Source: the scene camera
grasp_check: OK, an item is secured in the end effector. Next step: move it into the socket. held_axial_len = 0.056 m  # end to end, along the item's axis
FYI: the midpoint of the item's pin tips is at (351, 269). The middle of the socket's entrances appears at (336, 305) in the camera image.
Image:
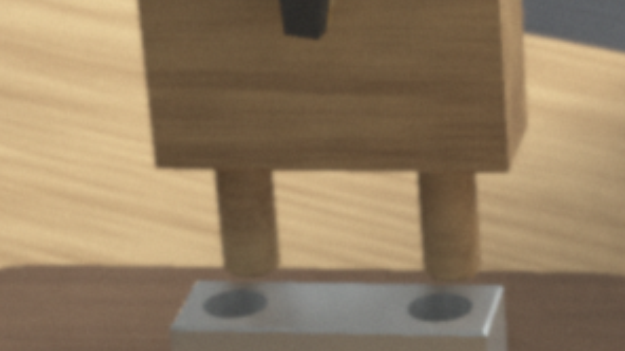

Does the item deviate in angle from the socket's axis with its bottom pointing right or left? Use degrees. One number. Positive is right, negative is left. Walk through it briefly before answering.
Bottom at (351, 269)
30 mm back along its center line: (332, 31)
If it were straight, that would be at (332, 31)
The difference has a component of 0.0 px right
At about 8.74 px/mm, that's 0.0 / 8.74 = 0.0 mm
Its rear end leans asin(0.0 / 30) = 0° that way
So: 0

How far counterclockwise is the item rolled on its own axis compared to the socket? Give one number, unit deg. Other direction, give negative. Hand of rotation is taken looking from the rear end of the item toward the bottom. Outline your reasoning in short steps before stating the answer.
Across its bottom, its midline runs from (225, 267) to (480, 272)
Matched to the socket, that would run from (225, 267) to (480, 271)
So it's rolled about 1° clockwise
So: -1

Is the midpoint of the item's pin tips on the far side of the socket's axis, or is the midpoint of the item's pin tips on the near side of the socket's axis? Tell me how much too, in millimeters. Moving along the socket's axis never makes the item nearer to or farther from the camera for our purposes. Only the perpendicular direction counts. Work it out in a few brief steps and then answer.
Bottom at (351, 269), socket at (336, 305)
Gap along the axis ≈ 0.1 mm
Pushed straight in, it lands at (352, 270)
Its miss has a component of 33.5 px to the far side
Scale that way ≈ 3.6 px/mm
Offset = 33.5 / 3.6 = 9.3 mm
So: Far side, 9.3 mm
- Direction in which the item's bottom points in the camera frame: [0.08, 0.88, 0.47]
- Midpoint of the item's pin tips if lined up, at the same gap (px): (336, 304)
